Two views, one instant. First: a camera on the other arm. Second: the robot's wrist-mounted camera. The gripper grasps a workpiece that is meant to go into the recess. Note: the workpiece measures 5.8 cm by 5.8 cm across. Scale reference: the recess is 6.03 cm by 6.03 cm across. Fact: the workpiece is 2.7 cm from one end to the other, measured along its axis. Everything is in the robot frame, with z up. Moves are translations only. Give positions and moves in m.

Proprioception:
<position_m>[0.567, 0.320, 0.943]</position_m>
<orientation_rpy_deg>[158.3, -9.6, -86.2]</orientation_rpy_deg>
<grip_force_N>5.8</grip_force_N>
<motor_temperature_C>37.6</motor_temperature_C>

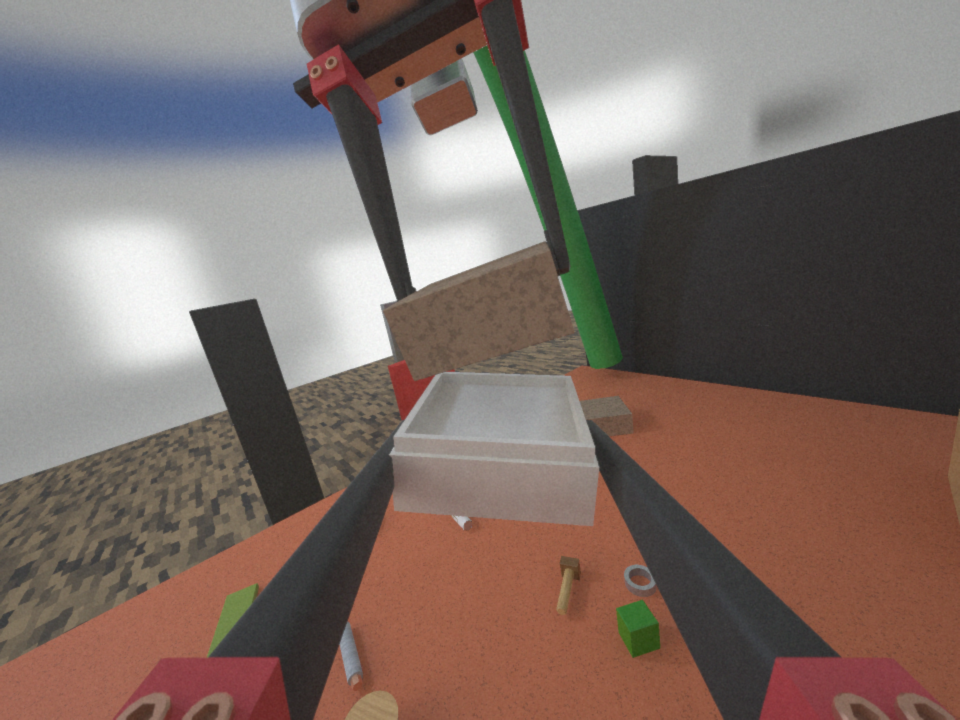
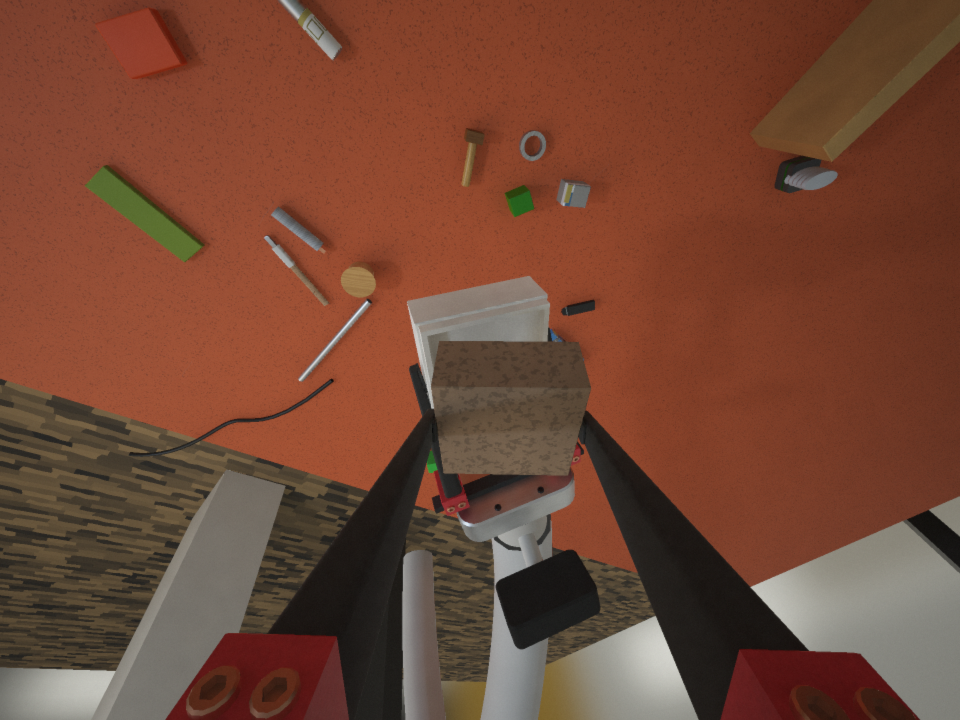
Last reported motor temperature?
37.6 C
